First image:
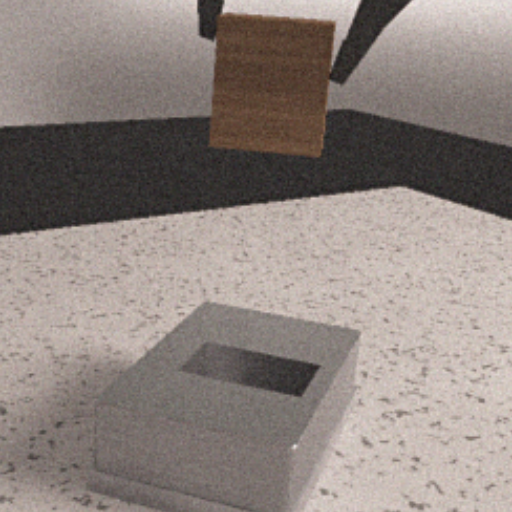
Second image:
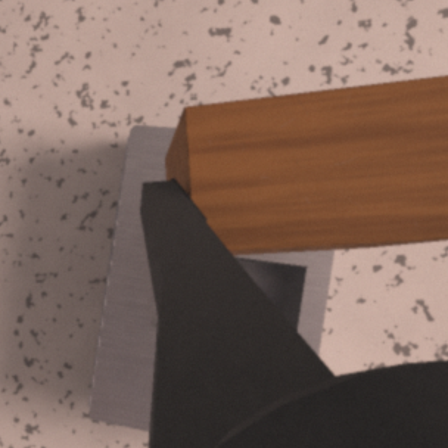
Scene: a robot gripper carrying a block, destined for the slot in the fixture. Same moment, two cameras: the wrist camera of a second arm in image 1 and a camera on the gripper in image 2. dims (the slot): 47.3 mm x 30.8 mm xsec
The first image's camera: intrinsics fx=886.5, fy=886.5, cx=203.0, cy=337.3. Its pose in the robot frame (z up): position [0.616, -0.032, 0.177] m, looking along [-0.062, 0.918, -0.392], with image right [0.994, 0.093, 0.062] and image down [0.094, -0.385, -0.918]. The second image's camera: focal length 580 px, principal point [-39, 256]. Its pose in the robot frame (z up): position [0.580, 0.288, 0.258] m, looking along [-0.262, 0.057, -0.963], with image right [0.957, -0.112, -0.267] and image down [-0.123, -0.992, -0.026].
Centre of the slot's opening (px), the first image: [250, 367]
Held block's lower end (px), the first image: [267, 146]
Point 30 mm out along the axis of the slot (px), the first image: [257, 293]
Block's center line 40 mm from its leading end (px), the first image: [277, 32]
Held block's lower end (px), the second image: [262, 201]
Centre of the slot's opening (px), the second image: [226, 299]
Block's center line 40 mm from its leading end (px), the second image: [320, 172]
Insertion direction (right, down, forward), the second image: [0.27, 0.03, 0.96]
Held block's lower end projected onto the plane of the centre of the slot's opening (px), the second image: [210, 227]
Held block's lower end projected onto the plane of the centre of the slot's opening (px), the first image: [249, 340]

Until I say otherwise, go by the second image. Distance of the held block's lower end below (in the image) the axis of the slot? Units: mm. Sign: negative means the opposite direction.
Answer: -26

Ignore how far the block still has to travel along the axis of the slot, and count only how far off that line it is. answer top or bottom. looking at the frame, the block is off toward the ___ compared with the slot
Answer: top

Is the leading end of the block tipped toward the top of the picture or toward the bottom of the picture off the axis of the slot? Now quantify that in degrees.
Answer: 0.0°

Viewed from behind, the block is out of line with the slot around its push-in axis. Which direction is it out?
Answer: Counterclockwise

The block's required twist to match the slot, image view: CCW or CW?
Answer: CW

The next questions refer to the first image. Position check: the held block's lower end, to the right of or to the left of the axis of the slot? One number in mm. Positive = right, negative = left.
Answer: -1
